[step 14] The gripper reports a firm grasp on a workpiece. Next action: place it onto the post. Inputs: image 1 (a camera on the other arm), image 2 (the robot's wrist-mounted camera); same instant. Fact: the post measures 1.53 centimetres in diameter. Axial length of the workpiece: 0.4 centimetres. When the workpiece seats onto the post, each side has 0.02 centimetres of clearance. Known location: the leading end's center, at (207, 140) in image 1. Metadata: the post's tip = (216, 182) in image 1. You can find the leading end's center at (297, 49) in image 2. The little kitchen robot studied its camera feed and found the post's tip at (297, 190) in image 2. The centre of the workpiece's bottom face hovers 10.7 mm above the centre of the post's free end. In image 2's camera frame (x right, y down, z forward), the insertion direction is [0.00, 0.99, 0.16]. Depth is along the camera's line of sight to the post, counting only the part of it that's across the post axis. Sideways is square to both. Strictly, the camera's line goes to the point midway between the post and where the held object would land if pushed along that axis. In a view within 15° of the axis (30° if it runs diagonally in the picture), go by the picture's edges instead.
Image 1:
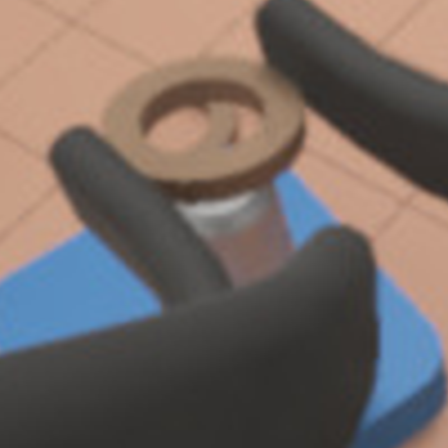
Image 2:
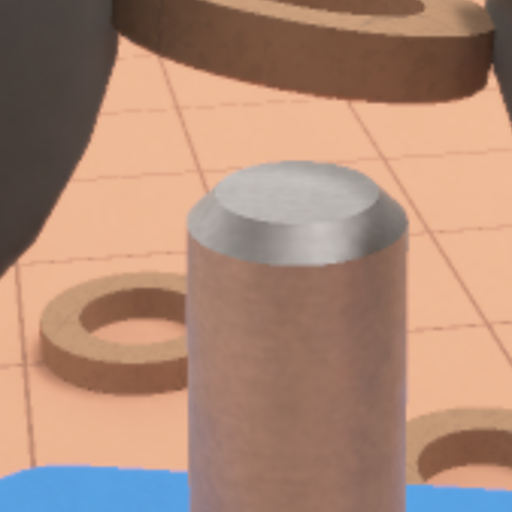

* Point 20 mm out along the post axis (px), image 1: (180, 85)
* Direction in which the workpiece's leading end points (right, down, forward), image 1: [-0.02, 0.75, 0.66]
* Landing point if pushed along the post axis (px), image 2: (297, 202)
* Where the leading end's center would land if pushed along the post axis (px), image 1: (225, 190)
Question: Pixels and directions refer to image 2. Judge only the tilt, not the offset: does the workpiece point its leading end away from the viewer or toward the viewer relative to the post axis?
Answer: Toward
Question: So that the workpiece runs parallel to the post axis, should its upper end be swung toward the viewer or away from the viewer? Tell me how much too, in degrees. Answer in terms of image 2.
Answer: Toward, 5.8 degrees
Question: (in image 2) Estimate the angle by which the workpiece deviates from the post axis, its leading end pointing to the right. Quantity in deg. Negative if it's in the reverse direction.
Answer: -9.9
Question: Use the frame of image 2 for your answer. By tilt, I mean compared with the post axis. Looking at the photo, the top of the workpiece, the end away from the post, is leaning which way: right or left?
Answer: right
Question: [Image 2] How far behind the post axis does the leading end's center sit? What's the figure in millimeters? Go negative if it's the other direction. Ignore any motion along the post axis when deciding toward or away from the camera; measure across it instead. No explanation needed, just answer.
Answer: -2.0
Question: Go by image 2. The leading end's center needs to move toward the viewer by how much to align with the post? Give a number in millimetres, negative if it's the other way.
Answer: -2.0
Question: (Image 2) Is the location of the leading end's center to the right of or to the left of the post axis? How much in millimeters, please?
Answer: 0.0 mm
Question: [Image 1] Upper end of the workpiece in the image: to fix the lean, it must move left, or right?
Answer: left
